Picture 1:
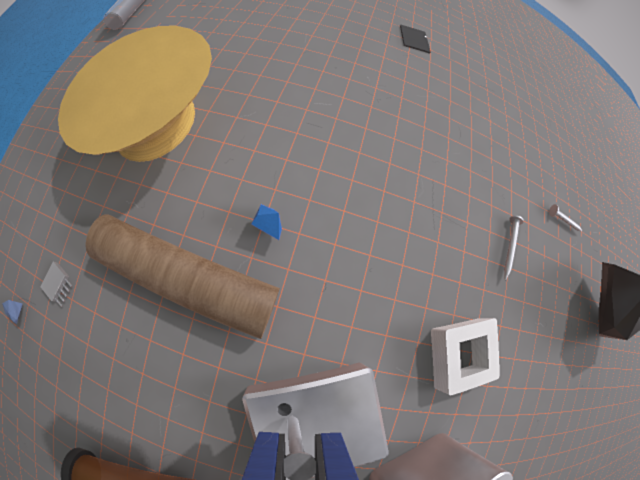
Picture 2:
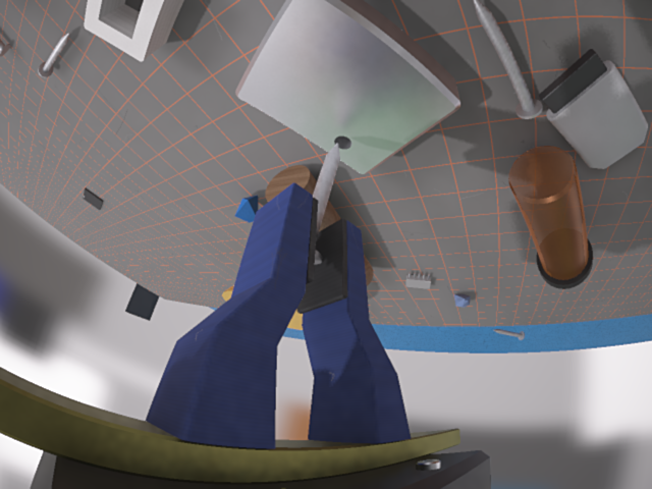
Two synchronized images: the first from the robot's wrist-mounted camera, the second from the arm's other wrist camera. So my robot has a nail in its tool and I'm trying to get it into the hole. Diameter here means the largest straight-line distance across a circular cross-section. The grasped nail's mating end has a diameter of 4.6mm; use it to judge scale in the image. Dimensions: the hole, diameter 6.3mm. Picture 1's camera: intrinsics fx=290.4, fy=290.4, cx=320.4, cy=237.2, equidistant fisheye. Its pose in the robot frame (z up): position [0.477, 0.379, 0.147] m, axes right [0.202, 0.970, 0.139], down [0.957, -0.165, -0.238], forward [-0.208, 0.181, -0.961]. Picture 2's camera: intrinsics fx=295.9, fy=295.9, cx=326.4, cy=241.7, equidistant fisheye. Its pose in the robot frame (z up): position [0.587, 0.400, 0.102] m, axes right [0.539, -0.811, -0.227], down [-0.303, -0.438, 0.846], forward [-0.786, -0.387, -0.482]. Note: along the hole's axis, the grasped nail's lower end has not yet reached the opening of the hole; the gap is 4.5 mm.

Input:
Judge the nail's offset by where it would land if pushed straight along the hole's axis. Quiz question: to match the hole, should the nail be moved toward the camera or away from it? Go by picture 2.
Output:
Away from it

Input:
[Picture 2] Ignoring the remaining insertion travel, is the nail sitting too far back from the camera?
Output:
No.

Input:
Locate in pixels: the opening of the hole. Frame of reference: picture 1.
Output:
(284, 409)

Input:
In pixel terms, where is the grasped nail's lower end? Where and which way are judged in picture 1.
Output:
(291, 415)

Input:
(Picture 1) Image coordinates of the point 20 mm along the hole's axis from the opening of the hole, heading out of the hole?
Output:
(285, 427)

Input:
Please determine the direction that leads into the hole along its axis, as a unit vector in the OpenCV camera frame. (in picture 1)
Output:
[-0.14, 0.24, 0.96]

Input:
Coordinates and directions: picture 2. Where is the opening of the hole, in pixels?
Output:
(343, 142)

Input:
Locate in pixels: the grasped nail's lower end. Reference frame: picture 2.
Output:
(337, 143)

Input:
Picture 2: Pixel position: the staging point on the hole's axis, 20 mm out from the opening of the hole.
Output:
(330, 183)

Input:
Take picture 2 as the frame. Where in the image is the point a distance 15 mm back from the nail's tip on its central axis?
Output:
(327, 175)

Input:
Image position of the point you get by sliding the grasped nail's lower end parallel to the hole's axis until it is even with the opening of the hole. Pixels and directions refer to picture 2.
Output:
(340, 135)

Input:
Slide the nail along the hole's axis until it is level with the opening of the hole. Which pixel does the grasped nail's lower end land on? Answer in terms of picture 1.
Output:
(291, 412)

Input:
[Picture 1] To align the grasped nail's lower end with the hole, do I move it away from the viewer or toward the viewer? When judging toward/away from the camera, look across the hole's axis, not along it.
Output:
toward

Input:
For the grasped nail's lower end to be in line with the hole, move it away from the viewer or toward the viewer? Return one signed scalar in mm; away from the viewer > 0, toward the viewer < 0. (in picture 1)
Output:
-1.5
